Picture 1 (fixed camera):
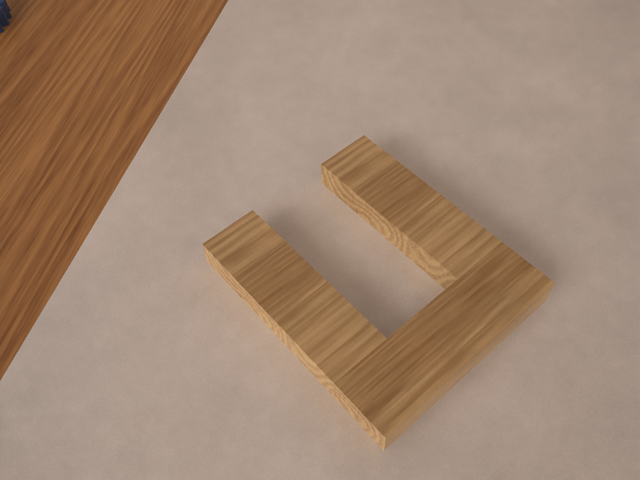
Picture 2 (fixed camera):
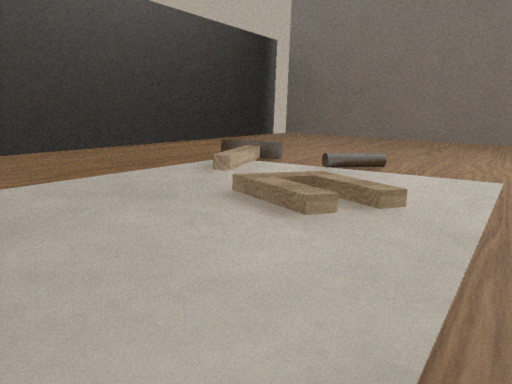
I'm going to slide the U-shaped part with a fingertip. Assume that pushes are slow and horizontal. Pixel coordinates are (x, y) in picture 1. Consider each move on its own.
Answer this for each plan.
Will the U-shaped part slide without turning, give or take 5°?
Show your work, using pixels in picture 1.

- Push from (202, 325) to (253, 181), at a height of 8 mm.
Center of mass: (383, 281)
Looking along the push, its line passes 73 mm left of the center of mass.
Pushing on the left turns it clockwise.
Answer: No

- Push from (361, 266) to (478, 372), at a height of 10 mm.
Center of mass: (383, 281)
Looking along the push, its line passes 3 mm right of the center of mass.
That leaves almost no lever to turn it.
Answer: Yes

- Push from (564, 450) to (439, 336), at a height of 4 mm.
Center of mass: (383, 281)
The line of the push goes through the center of mass.
That leaves almost no lever to turn it.
Answer: Yes

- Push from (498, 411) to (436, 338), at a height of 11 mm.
Center of mass: (383, 281)
Looking along the push, its line passes 1 mm right of the center of mass.
That leaves almost no lever to turn it.
Answer: Yes
